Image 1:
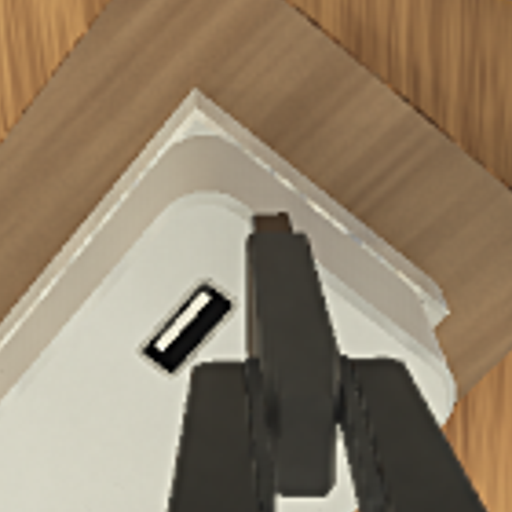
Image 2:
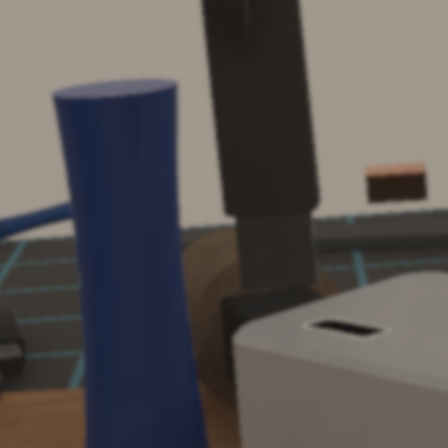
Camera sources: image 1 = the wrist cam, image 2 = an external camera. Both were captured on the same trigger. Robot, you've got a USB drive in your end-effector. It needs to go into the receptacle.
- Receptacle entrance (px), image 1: [187, 328]
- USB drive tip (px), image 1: [269, 260]
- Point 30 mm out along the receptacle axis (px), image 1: [189, 433]
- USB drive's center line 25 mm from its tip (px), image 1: [283, 335]
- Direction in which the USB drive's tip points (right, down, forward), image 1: [0.08, -0.43, 0.90]
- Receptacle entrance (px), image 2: [346, 328]
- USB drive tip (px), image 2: [281, 285]
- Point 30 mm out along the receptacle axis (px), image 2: [330, 133]
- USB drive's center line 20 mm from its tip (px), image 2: [267, 160]
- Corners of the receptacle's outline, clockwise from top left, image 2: [305, 326], [328, 318], [388, 330], [364, 338]
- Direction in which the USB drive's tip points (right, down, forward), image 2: [0.11, 0.99, 0.06]
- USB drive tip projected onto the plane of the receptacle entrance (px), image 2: [283, 313]
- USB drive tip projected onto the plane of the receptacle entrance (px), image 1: [267, 247]

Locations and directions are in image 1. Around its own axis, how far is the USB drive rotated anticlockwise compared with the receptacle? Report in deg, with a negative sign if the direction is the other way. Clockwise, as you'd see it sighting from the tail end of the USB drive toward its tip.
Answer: +41

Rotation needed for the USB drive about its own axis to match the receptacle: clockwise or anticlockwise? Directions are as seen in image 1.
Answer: Clockwise

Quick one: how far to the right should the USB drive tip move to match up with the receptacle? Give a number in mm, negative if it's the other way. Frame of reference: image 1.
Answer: -10.9

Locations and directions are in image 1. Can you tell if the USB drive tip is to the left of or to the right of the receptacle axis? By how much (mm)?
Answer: Right, 10.9 mm

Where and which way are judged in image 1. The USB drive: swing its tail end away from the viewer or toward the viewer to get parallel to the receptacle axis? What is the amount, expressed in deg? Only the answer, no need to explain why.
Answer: Away, 1°

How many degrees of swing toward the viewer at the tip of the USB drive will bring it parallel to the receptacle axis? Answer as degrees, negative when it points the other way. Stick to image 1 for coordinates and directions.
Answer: +1

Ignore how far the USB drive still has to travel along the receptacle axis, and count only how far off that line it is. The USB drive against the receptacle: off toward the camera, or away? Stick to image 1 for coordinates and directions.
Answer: toward the camera

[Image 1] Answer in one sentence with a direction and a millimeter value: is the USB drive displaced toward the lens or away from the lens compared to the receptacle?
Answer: It is displaced 9.9 mm toward the lens.

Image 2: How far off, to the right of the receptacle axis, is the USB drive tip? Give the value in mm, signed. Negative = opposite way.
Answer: -9.5

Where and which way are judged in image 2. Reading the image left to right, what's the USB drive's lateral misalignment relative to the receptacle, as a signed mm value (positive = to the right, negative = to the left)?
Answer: -9.5 mm

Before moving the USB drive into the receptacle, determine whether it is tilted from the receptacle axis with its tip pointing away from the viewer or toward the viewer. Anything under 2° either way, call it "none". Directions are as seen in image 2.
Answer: none
